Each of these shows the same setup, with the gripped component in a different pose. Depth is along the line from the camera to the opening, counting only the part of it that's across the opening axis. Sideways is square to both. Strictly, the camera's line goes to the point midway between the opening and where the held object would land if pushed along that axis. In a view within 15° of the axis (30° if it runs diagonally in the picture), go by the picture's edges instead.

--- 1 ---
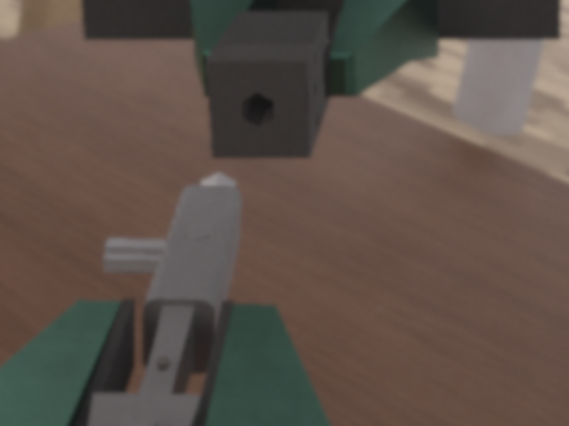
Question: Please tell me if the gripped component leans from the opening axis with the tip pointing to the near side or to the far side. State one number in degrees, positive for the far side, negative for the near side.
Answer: -1
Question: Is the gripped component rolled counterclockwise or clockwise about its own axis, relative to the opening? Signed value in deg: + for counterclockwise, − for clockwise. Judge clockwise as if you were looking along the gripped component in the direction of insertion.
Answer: -5
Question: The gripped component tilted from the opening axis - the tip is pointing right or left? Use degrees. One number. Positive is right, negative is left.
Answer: -6
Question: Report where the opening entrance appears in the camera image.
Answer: [258, 109]

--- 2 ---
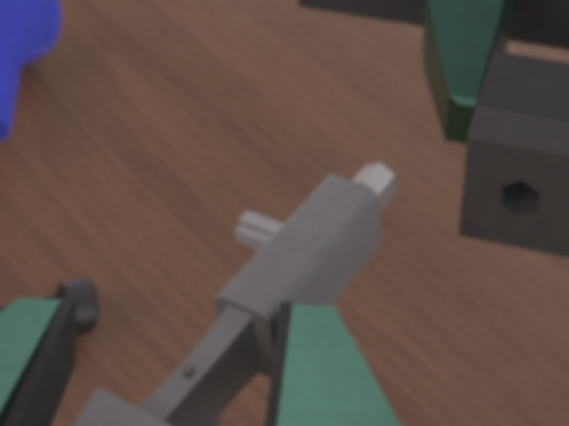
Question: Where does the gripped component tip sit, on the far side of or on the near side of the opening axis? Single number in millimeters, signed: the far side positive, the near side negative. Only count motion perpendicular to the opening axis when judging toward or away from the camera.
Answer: -2.2
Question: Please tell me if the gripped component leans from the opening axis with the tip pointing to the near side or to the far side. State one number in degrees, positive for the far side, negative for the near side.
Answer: -9
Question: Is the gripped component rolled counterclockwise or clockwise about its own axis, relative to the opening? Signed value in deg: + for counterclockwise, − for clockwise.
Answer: +6
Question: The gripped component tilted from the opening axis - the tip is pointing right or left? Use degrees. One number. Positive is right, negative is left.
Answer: +15
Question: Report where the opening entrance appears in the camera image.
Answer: [520, 198]

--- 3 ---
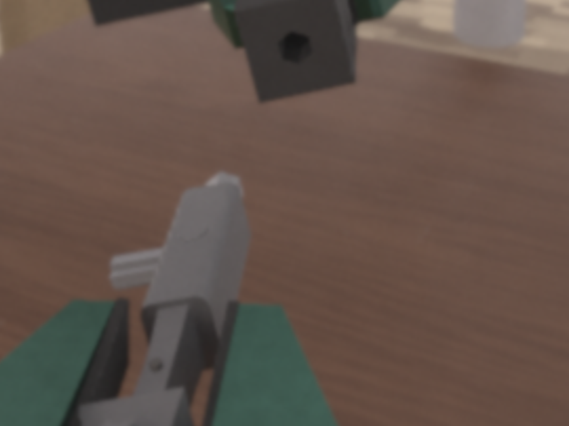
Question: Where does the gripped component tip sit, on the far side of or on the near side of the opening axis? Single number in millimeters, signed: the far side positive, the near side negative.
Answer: +9.2
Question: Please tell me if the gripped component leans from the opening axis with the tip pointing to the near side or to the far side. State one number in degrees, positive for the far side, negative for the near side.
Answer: 0
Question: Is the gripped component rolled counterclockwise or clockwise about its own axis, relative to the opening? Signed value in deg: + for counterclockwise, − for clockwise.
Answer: -2
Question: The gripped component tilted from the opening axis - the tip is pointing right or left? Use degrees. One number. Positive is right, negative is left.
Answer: +1
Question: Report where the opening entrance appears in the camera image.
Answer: [295, 47]

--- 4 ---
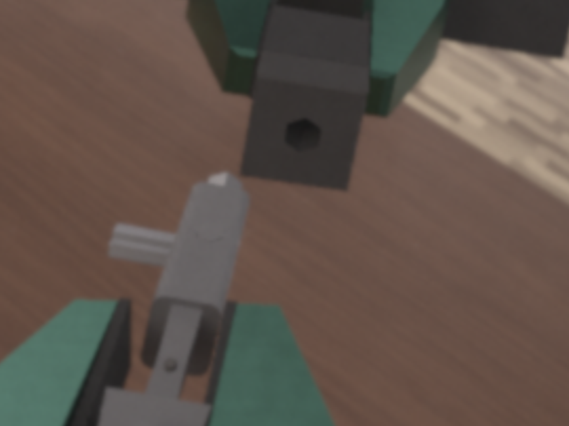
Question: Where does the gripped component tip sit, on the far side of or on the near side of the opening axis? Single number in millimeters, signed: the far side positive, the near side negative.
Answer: +3.3
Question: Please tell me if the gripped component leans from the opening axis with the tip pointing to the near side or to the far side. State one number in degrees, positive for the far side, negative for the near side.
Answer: +2
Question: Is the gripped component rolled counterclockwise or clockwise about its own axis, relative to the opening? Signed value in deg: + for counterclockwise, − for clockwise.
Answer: -3
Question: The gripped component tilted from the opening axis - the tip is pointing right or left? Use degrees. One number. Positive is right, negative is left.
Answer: +1
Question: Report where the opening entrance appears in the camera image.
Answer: [302, 135]

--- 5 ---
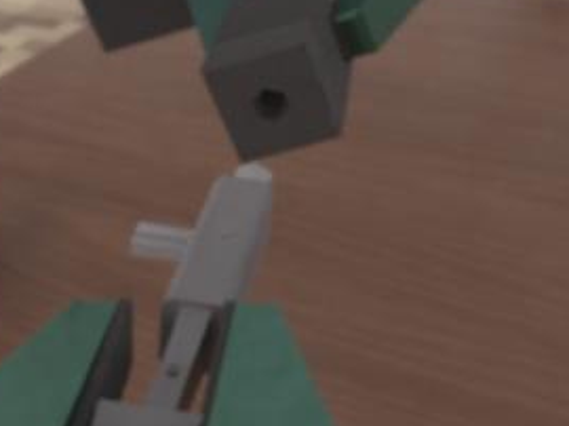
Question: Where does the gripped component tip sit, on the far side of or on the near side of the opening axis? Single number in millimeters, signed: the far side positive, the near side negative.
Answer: +2.0
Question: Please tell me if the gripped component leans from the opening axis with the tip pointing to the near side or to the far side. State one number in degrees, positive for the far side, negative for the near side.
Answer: 0
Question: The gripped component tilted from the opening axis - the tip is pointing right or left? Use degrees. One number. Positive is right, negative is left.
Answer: +3
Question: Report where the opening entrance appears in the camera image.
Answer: [271, 105]

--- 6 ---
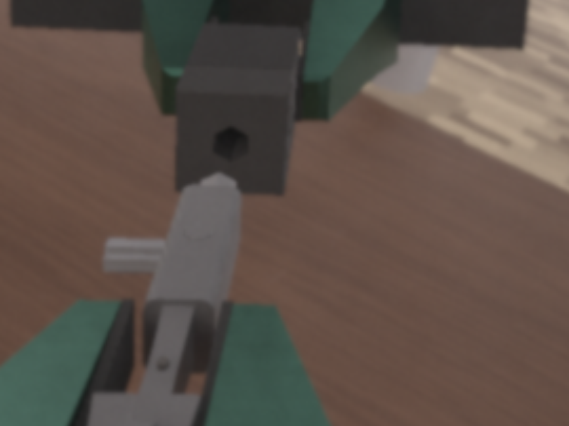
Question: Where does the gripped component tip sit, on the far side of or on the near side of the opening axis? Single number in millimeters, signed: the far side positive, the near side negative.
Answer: 0.0
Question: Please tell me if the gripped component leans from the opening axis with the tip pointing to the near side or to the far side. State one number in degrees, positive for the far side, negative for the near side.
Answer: 0
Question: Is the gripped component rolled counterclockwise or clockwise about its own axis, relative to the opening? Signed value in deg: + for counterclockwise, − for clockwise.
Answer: 0
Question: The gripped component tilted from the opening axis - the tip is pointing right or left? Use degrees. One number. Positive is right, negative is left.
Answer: 0
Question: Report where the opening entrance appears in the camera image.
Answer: [231, 144]
